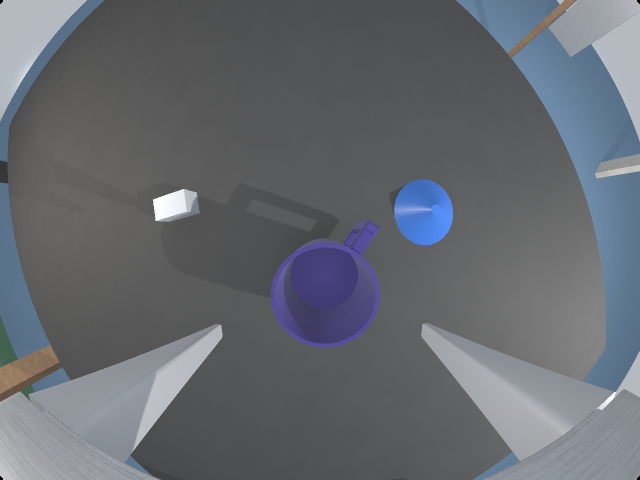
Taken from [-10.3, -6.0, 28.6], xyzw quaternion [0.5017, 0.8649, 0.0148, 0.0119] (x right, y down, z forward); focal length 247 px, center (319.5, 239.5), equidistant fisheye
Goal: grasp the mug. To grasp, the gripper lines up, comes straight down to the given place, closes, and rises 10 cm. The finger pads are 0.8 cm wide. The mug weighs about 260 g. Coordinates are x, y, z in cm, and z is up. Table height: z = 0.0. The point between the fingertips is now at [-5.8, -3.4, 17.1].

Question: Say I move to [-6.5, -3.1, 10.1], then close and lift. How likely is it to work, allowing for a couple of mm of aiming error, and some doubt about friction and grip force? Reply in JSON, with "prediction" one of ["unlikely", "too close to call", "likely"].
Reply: {"prediction": "too close to call"}

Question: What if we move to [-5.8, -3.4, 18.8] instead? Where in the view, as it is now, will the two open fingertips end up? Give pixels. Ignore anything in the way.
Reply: [209, 343] and [434, 342]

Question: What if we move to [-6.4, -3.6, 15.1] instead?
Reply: [236, 308] and [413, 307]

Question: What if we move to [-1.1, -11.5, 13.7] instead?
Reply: [135, 300] and [258, 312]

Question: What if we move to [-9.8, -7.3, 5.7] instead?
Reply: [252, 229] and [363, 228]

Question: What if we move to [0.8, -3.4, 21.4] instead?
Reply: [157, 444] and [364, 472]

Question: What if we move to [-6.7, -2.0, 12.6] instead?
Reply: [269, 305] and [419, 302]

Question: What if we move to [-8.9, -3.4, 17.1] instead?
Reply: [246, 281] and [452, 277]
